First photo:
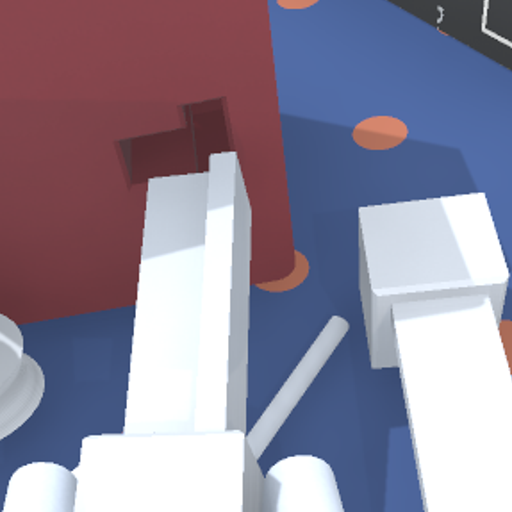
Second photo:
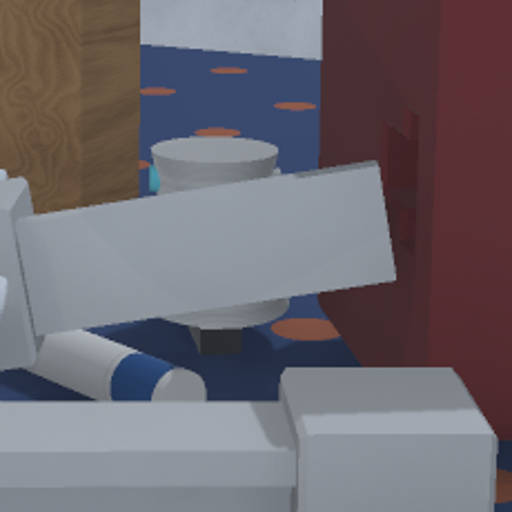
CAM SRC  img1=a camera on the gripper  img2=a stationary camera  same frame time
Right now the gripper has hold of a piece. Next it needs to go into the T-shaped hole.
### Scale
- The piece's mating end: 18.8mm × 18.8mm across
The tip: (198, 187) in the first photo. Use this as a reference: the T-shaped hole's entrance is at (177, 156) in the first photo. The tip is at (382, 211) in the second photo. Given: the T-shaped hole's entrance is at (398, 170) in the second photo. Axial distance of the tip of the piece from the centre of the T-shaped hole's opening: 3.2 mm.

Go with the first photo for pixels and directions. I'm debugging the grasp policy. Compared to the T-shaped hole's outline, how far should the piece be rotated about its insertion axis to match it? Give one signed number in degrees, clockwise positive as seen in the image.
2.9°
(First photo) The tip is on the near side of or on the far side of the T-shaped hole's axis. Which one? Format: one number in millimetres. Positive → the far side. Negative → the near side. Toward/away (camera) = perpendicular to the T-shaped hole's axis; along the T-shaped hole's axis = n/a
5.7
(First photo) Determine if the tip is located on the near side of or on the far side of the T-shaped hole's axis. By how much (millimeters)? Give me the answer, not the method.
5.7 mm to the far side
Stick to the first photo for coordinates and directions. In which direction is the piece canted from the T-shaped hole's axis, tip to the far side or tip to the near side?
Near side
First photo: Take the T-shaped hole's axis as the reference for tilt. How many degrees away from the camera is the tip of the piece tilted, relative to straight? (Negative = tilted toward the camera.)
-11.2°
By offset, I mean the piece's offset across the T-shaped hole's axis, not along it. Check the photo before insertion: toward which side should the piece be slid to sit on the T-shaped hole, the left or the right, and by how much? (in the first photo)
The left, 3.7 mm
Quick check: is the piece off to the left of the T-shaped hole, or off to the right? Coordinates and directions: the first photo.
It's off to the right.
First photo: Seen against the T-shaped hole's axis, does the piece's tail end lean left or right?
Left
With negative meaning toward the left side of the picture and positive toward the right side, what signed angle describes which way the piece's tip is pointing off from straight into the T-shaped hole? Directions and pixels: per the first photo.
+7.6°
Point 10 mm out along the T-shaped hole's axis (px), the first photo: (180, 188)
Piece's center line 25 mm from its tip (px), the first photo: (192, 291)
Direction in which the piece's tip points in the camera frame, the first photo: [0.05, -0.89, 0.45]
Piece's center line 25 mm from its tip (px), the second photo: (231, 235)
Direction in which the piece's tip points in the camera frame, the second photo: [0.98, -0.16, -0.10]
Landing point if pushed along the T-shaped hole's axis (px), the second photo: (401, 210)
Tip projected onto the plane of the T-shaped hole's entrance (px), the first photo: (197, 177)
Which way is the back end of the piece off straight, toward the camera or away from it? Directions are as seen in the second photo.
Away from the camera, by 11.0°.
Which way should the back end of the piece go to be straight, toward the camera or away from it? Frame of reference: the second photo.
Toward the camera, by 11.0°.
